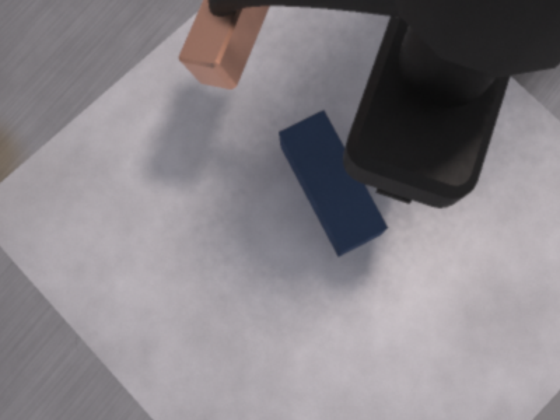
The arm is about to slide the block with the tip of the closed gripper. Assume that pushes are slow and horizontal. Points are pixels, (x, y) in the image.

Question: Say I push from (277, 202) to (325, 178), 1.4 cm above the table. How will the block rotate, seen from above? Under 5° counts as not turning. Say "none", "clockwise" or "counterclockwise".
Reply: clockwise
